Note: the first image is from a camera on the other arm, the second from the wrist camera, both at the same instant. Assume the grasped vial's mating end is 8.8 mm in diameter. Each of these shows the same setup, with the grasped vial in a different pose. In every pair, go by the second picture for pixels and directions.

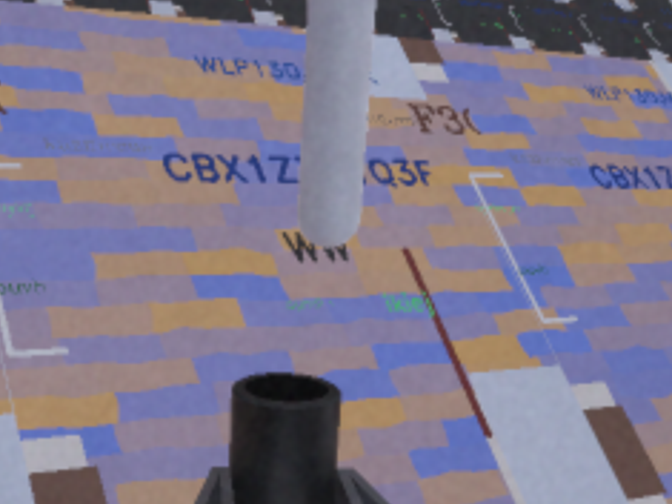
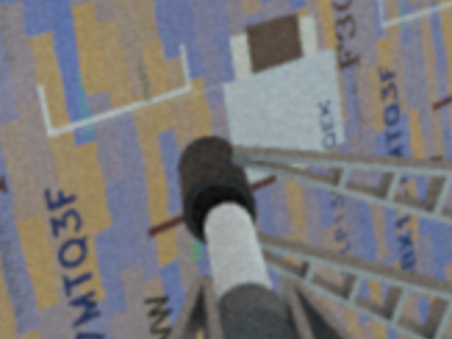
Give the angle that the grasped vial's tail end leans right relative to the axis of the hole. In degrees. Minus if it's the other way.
0
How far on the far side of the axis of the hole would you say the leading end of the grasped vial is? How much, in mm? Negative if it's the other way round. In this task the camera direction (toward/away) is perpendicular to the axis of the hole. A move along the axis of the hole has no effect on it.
-5.0
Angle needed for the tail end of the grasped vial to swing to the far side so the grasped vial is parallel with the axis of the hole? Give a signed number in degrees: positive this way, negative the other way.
0
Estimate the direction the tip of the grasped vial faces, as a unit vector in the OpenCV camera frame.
[0.01, -0.31, 0.95]

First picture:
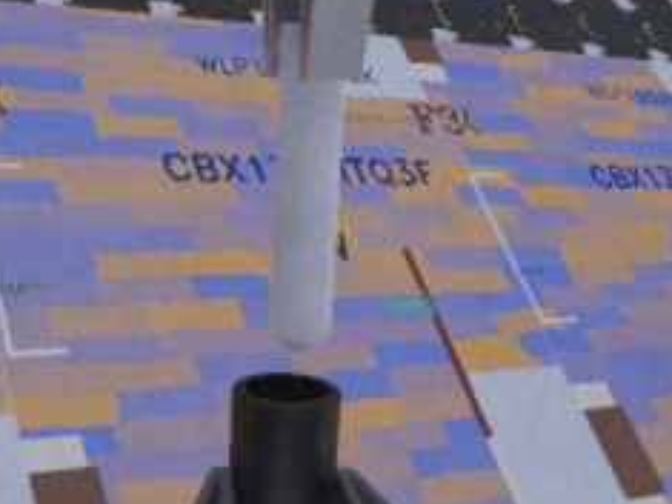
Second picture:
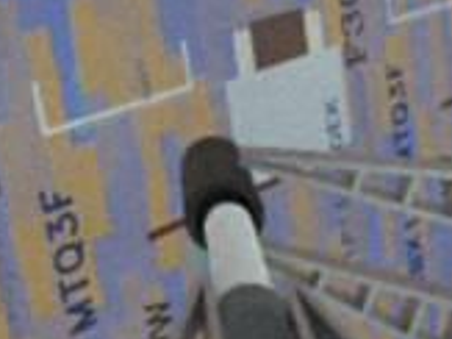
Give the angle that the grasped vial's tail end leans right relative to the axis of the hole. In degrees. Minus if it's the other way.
0
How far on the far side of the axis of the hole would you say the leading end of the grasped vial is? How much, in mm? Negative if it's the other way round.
-1.6
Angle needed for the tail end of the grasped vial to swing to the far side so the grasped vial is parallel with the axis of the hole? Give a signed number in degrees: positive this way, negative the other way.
0
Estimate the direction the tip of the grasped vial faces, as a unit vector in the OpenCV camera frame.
[0.01, -0.32, 0.95]

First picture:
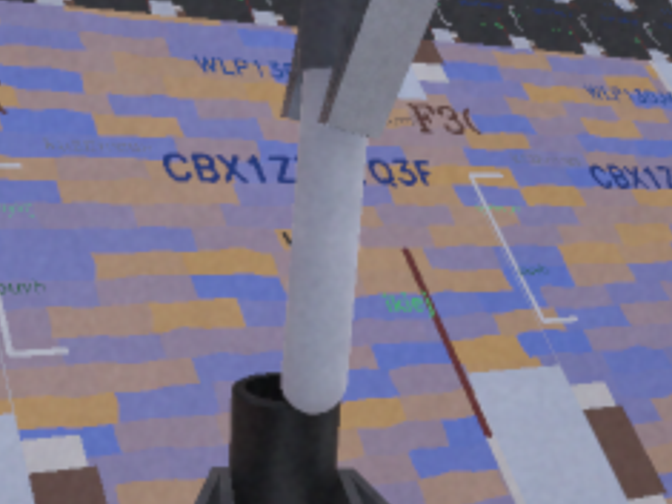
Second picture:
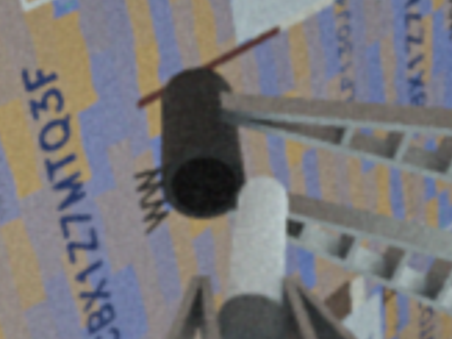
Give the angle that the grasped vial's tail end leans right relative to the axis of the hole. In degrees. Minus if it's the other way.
-7
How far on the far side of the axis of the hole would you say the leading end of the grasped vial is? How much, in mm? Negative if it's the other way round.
2.5
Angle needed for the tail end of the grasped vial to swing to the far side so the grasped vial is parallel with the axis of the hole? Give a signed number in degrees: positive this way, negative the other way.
6
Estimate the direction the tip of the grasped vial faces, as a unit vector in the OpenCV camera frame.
[0.15, -0.47, 0.87]

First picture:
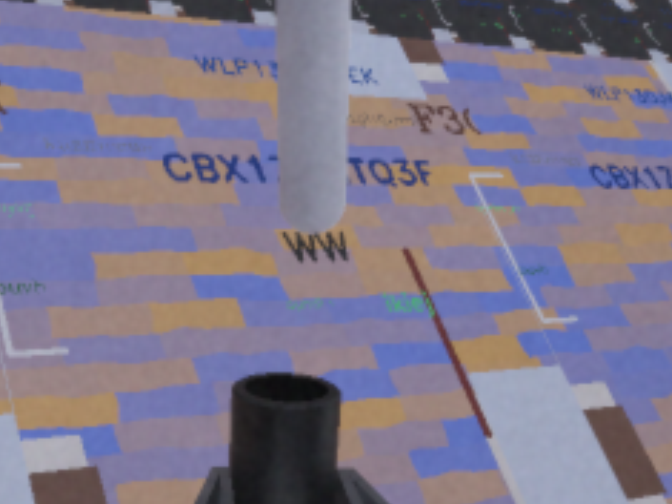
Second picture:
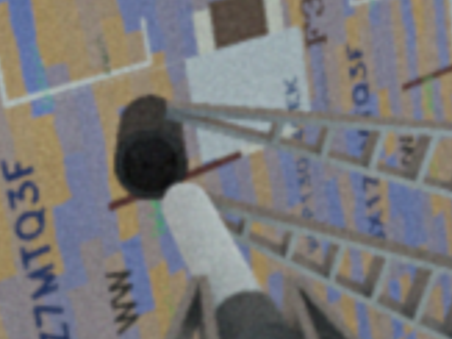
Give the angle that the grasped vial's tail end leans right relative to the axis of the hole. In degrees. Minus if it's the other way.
10
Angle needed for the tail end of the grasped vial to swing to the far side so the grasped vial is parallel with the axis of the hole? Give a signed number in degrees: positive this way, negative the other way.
-8
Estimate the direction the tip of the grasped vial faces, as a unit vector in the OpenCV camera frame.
[-0.18, -0.43, 0.88]
